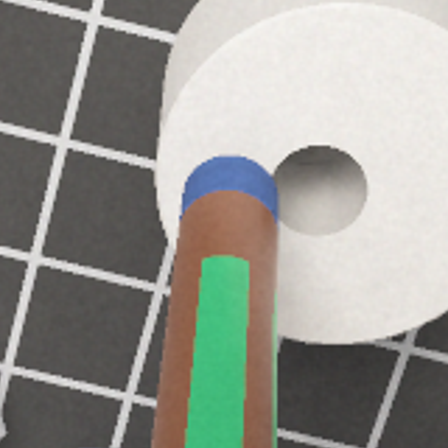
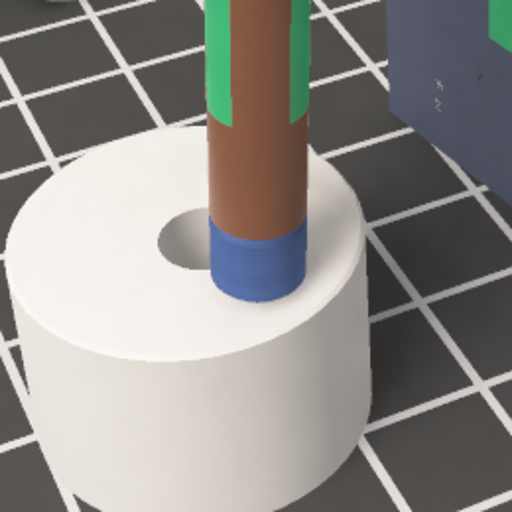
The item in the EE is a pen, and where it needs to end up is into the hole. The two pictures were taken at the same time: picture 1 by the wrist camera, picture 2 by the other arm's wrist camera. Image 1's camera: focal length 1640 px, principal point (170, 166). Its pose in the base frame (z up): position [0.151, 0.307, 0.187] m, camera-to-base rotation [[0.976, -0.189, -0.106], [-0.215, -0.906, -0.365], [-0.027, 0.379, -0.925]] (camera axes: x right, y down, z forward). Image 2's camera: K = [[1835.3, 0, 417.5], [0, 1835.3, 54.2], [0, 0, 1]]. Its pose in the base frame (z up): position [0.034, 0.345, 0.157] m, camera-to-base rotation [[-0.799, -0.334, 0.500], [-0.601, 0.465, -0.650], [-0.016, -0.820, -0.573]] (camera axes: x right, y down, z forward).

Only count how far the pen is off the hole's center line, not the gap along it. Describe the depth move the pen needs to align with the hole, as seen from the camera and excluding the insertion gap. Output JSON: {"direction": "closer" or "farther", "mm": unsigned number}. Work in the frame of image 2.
{"direction": "farther", "mm": 8}

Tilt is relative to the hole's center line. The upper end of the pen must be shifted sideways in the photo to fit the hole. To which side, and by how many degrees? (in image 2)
Left, 4°

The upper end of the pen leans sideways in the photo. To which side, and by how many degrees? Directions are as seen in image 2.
Right, 4°

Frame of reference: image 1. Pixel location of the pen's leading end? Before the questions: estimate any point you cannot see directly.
(230, 194)

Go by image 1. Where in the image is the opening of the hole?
(318, 191)

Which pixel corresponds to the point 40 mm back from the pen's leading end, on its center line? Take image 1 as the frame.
(217, 403)

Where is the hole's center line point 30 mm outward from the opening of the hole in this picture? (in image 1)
(337, 322)

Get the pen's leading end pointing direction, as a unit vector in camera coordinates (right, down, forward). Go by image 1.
[0.06, -0.43, 0.90]

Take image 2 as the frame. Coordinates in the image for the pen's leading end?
(258, 276)

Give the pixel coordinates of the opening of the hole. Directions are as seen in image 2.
(205, 238)

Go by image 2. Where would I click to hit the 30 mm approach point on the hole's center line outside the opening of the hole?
(181, 10)

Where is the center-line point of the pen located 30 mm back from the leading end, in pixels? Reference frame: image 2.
(257, 44)

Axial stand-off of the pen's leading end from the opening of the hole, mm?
0 mm

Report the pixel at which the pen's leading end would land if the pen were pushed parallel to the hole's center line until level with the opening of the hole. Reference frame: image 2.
(258, 279)

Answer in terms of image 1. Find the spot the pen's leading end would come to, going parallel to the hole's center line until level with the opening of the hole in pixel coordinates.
(230, 192)

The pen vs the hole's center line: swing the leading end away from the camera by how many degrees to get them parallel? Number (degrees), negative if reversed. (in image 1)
3

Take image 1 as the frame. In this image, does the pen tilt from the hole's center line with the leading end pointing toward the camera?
Yes
